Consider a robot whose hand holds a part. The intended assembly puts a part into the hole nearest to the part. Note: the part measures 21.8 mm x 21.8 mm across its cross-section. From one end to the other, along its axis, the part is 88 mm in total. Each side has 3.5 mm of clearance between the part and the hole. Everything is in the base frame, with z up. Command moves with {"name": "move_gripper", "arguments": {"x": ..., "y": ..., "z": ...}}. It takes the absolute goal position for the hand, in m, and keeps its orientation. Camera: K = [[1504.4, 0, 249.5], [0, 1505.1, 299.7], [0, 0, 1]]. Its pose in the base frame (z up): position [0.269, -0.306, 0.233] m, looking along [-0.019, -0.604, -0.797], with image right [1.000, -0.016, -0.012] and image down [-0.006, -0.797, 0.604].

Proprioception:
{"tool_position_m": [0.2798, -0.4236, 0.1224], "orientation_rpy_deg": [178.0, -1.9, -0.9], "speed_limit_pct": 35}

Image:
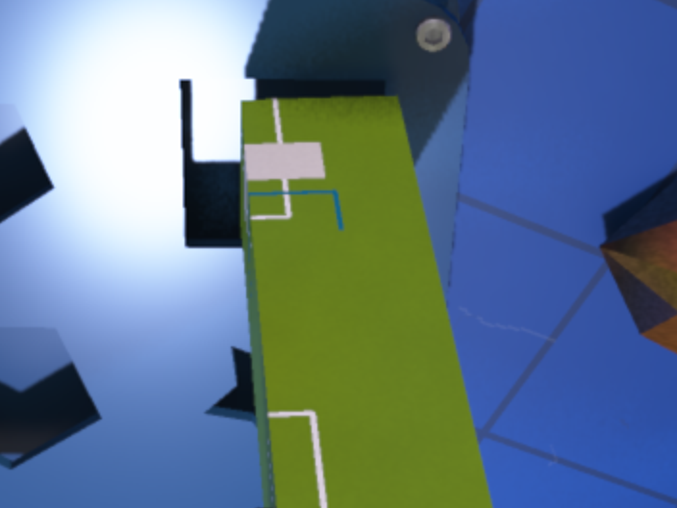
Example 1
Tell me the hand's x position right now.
0.2798 m

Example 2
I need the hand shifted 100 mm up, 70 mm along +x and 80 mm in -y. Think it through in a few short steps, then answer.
Now at [0.2798, -0.4236, 0.1224]
Move by [0.0700, -0.0800, 0.1000]
x: 0.2798 + 0.0700 = 0.3498
y: -0.4236 - 0.0800 = -0.5036
z: 0.1224 + 0.1000 = 0.2224
=> {"name": "move_gripper", "arguments": {"x": 0.3498, "y": -0.5036, "z": 0.2224}}
